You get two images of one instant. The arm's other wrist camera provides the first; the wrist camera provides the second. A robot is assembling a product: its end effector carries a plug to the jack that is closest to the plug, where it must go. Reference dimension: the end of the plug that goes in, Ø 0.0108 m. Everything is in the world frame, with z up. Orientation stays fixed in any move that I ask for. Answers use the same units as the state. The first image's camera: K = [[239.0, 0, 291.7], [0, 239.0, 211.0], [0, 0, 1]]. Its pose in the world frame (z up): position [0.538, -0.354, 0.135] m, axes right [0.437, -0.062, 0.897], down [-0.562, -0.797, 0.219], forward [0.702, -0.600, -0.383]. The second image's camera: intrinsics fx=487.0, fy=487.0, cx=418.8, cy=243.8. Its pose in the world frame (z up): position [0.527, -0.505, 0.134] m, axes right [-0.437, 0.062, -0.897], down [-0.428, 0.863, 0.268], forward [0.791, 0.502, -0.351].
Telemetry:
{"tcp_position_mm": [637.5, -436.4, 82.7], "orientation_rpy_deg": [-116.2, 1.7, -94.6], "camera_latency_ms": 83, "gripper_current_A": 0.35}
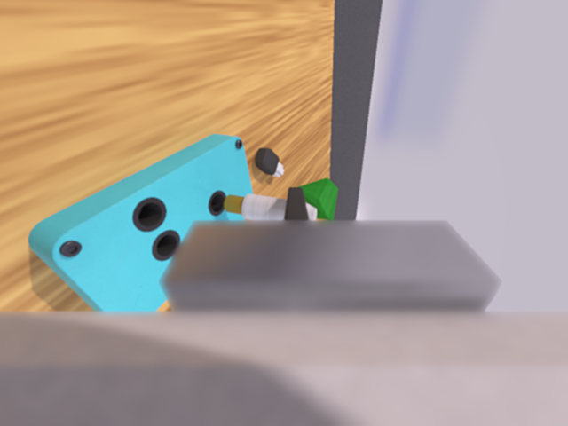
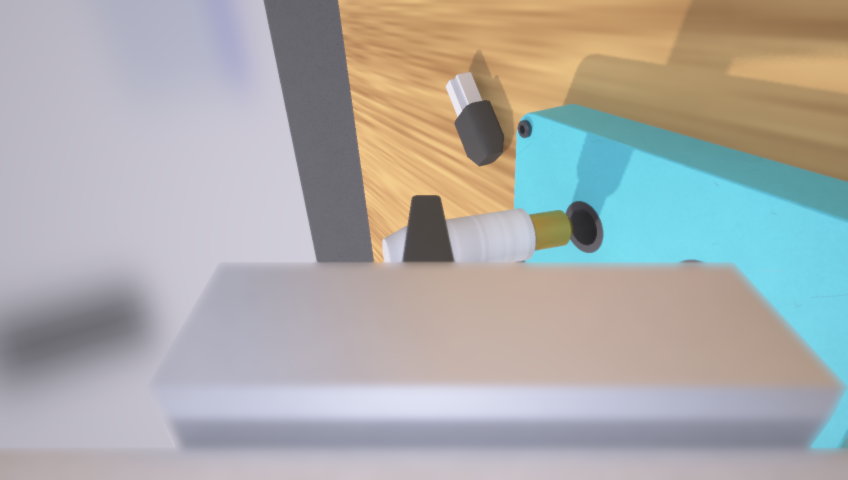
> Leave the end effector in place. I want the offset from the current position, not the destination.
[0.0, 0.0, 0.0]
